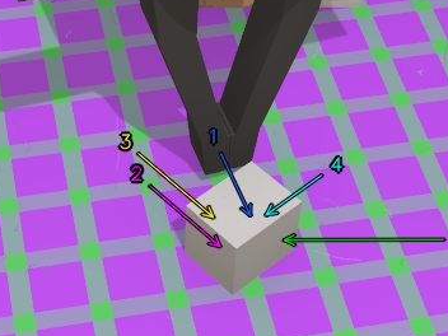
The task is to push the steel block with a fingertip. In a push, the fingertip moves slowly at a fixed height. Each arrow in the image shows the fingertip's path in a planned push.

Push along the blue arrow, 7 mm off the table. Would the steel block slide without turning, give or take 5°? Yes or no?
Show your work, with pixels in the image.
The push goes from [220, 153] to [250, 215].
In the image, it goes mostly down.
The center of mass is at [242, 227]. Projected to the push's height, it's at [241, 237].
The push's line passes right of the center of mass.
Pushing down, right of the center of mass, turns it clockwise.
Answer: No
